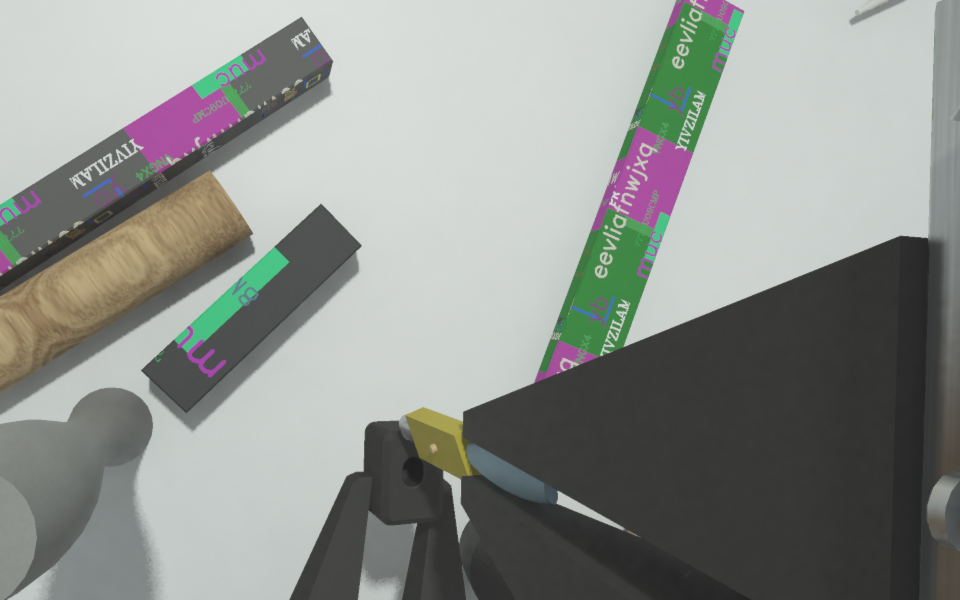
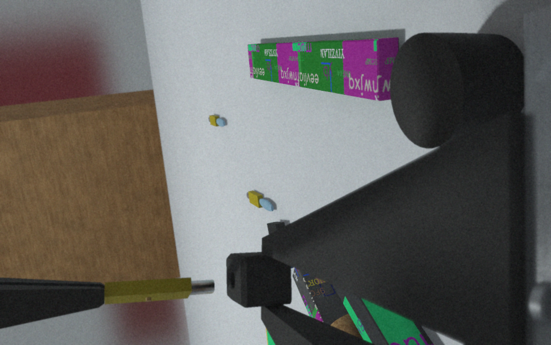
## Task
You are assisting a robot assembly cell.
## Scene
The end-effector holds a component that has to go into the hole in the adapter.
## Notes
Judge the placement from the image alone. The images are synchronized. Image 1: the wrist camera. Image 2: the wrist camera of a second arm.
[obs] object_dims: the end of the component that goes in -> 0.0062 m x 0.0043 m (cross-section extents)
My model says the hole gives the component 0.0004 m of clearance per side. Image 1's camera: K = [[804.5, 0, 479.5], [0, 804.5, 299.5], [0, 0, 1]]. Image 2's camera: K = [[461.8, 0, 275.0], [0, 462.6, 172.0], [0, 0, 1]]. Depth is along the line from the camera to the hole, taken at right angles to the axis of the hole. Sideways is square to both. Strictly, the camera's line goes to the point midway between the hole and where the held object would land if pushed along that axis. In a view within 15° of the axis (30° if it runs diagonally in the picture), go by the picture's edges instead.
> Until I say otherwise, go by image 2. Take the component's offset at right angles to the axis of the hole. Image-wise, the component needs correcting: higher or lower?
Higher

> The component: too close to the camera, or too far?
Too far

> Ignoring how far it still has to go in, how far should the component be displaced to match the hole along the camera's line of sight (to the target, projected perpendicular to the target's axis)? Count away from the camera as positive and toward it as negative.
-11.9 mm

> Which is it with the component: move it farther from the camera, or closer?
Move it closer to the camera, 11.9 mm.
